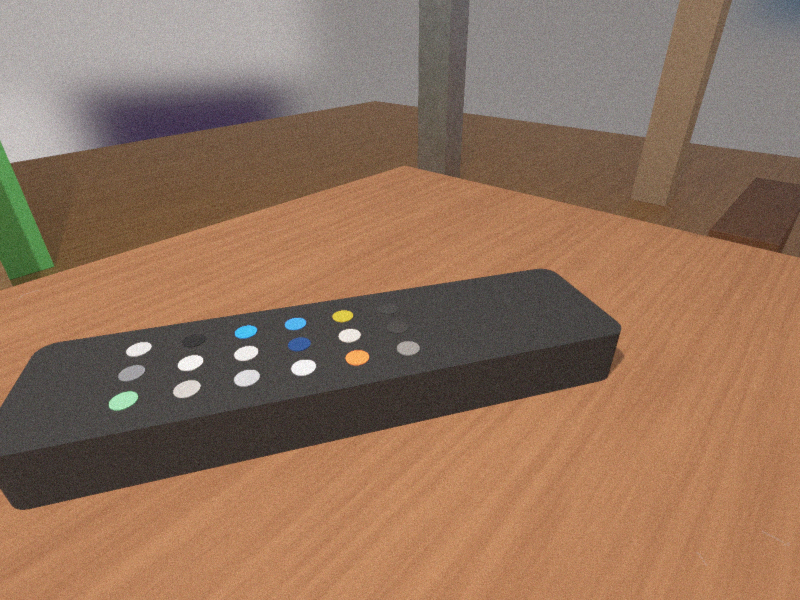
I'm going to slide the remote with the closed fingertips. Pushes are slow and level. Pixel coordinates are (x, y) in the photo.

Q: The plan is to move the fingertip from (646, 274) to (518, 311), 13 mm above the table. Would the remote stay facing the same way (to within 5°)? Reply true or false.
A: true
